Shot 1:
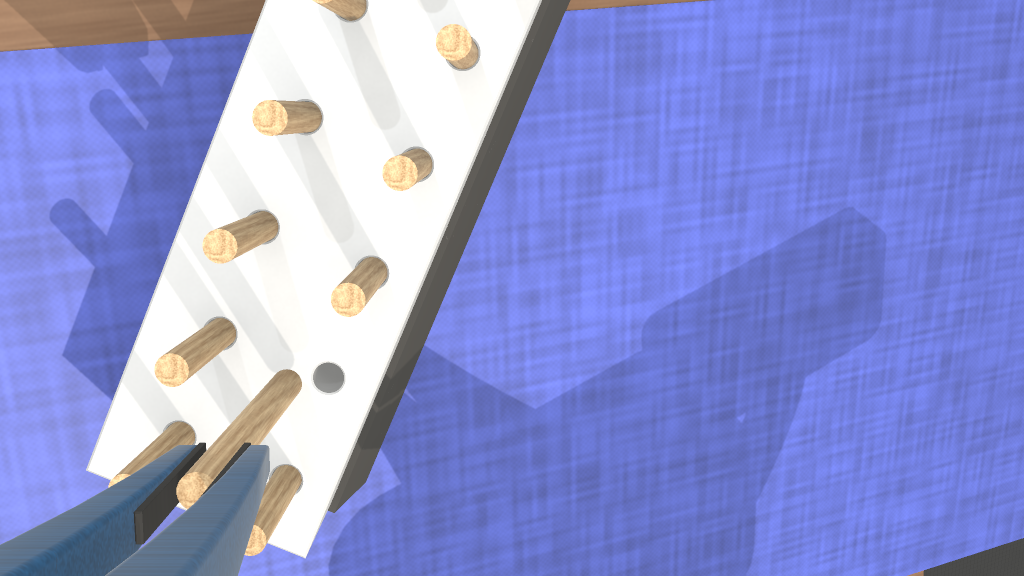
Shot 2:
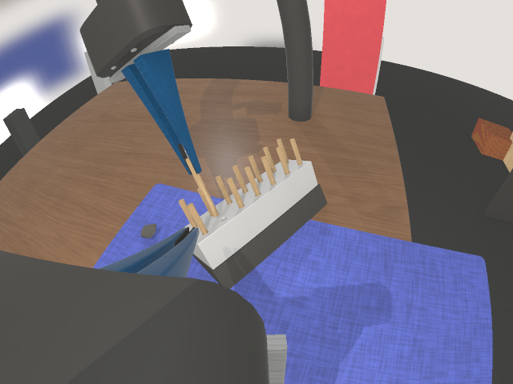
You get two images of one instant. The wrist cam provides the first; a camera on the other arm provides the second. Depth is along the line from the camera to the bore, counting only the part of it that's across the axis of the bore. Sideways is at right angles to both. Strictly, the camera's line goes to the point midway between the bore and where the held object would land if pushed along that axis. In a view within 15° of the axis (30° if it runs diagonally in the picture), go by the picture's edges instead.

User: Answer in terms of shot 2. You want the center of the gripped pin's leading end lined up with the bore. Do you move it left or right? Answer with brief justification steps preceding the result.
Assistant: Tip at (216, 215), bore at (223, 219)
Gap along the axis ≈ 4.9 mm
Pushed straight in, it lands at (218, 219)
Its miss has a component of 5.0 px left
Scale that way ≈ 0.98 px/mm
Offset = 5.0 / 0.98 = 5.1 mm
Answer: right

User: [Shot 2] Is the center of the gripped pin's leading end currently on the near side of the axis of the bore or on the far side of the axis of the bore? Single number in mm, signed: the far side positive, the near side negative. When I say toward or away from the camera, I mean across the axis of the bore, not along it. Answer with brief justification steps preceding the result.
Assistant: Shot 2: tip at (216, 215), bore at (223, 219)
Shot 1: tip at (287, 383), bore at (328, 378)
Let g be the gap along the axis, d the offset away from shot 2's camera, and s the offset to the right in shot 2
s ≈ -5.1 mm
In shot 2 it looks 6.8 mm out along the axis: 0.89 g + 0.45 d = 6.8
In shot 1 it looks -6.1 mm across the axis (right is positive): -0.99 d + 0.14 s = -6.1
Solving: g = 4.9 mm, d = 5.4 mm
Answer: +5.4
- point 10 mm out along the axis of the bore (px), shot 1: (320, 390)
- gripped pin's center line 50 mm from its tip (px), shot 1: (224, 459)
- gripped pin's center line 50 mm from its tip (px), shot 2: (195, 172)
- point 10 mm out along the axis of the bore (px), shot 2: (219, 211)
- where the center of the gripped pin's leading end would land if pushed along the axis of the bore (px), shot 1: (291, 378)
